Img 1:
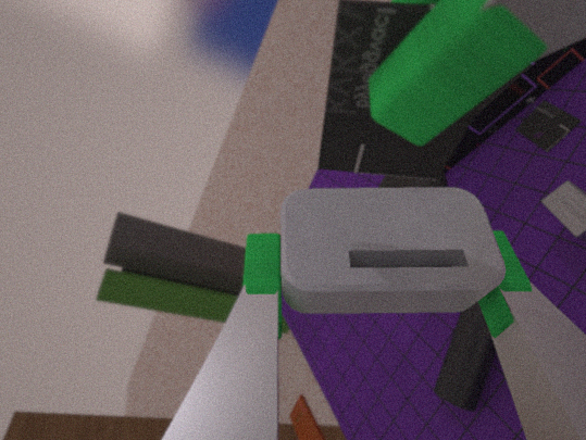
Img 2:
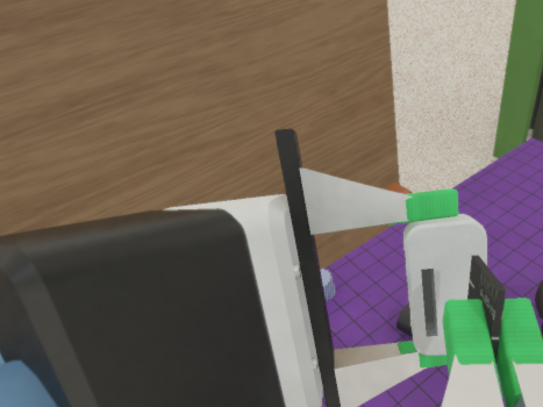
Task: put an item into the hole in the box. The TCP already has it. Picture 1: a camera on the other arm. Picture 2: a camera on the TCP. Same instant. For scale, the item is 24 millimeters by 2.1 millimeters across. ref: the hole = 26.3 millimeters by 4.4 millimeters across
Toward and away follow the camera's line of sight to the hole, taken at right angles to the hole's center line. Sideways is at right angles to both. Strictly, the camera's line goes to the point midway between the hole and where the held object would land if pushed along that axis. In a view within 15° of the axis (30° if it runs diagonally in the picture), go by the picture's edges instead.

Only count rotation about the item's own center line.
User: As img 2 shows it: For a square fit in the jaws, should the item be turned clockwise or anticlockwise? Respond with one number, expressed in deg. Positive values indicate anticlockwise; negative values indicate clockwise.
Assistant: 2
